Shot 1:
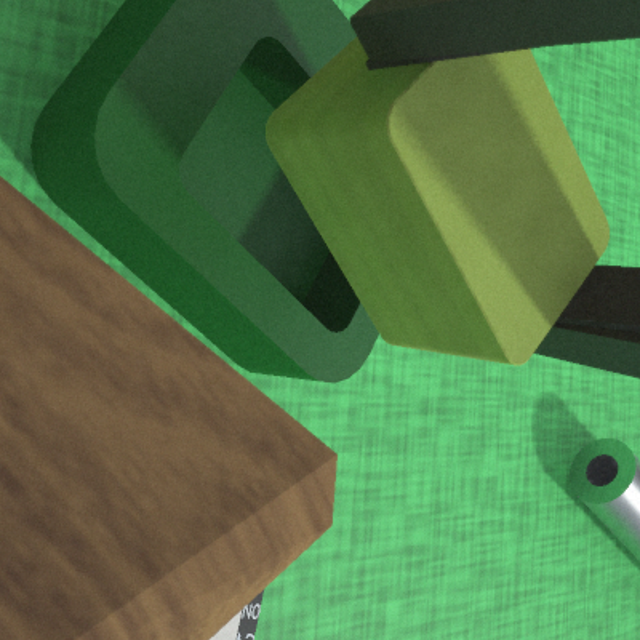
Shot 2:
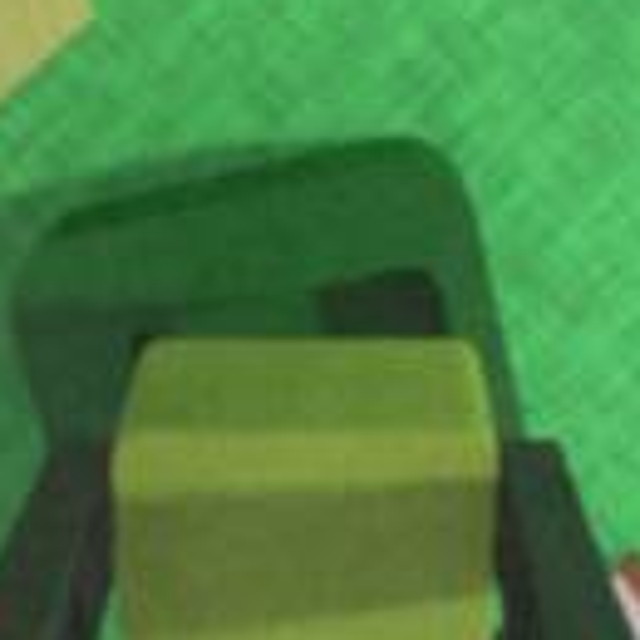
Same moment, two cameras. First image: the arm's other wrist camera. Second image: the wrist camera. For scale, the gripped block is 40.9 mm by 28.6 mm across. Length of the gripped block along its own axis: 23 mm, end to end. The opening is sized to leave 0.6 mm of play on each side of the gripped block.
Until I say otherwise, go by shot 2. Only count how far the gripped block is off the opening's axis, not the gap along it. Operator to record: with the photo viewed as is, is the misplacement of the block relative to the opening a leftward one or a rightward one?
Rightward
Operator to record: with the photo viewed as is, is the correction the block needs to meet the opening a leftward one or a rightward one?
Leftward
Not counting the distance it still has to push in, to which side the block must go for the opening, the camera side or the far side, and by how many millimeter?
To the far side, 0.8 mm.
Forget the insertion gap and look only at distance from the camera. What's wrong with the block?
Too close to the camera.
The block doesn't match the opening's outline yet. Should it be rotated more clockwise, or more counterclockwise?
It should be rotated more counterclockwise.
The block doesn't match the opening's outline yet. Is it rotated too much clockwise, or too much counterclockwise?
It's rotated too much clockwise.
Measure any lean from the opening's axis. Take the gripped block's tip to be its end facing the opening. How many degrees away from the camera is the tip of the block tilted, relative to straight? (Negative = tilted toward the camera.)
-4°
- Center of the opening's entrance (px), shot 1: [304, 187]
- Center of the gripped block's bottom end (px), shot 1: [385, 185]
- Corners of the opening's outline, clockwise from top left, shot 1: [267, 25], [412, 197], [340, 342], [169, 174]
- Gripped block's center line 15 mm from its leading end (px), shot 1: [463, 184]
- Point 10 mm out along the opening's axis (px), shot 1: [350, 184]
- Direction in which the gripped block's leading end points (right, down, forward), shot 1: [-0.65, 0.02, 0.76]
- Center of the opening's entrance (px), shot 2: [304, 399]
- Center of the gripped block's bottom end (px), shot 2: [310, 444]
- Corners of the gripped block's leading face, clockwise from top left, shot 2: [139, 337], [479, 337], [473, 547], [147, 547]
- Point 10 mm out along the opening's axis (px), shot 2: [302, 430]
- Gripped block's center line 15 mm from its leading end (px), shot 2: [307, 510]
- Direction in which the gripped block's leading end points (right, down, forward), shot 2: [0.00, -0.27, 0.96]
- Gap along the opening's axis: 15.9 mm
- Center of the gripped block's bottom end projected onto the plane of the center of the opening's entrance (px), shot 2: [312, 393]
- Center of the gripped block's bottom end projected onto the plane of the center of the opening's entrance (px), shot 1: [310, 190]
